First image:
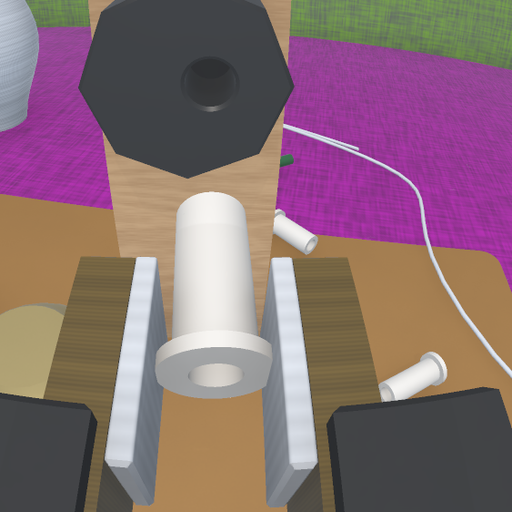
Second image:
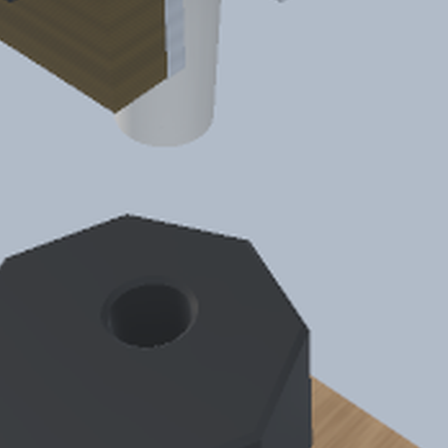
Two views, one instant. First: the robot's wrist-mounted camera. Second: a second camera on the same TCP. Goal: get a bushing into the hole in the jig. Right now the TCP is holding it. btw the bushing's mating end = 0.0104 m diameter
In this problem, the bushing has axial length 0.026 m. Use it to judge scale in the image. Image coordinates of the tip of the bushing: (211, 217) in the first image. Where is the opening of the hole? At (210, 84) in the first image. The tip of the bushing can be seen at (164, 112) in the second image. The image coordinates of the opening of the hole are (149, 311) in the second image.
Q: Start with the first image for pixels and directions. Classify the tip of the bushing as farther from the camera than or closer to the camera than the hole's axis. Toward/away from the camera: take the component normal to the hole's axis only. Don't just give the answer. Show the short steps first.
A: The first image: tip at (211, 217), hole at (210, 84)
The second image: tip at (164, 112), hole at (149, 311)
Let g be the gap along the axis, d the offset away from the first image's camera, and s the offset to the right in the first image
s ≈ 0.5 mm
In the first image it looks 19.7 mm out along the axis: 0.35 g + 0.94 d - 0.01 s = 19.7
In the second image it looks 20.3 mm out along the axis: 0.68 g - 0.59 d + 0.44 s = 20.3
Solving: g = 36.1 mm, d = 7.5 mm
Answer: farther

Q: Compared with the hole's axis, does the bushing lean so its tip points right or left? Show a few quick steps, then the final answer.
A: Tip at (211, 217)
20 mm back along its center line: (214, 334)
If it were straight, that would be at (209, 321)
The difference has a component of 6.1 px right
At about 8.44 px/mm, that's 6.1 / 8.44 = 0.7 mm
Its tail end leans asin(0.7 / 20) = 2° that way, so its tip points left
Answer: left

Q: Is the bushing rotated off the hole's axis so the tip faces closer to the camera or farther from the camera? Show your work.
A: If it were straight, the bushing would be seen about 37° from end-on
It's seen about 45° from end-on
Its tail end leans 45 - 37 = 8° farther from the camera, so its tip points closer to the camera
Answer: closer
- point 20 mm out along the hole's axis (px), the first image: (209, 125)
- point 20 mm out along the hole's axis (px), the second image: (130, 196)
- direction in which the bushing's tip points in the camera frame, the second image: [-0.07, 0.57, 0.82]
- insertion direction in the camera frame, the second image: [0.05, 0.62, 0.78]
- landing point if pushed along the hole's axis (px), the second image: (193, 337)
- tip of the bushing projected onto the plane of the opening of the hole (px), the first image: (211, 116)

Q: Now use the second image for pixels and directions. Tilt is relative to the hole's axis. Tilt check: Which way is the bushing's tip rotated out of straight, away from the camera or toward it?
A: The tip is rotated 5° away from the camera.

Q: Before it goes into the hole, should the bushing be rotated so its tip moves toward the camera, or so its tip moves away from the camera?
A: It should be rotated so its tip moves toward the camera.

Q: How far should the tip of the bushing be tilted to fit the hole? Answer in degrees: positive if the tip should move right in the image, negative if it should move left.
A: +6°

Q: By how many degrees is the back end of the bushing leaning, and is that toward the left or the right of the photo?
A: 6°, toward the right.
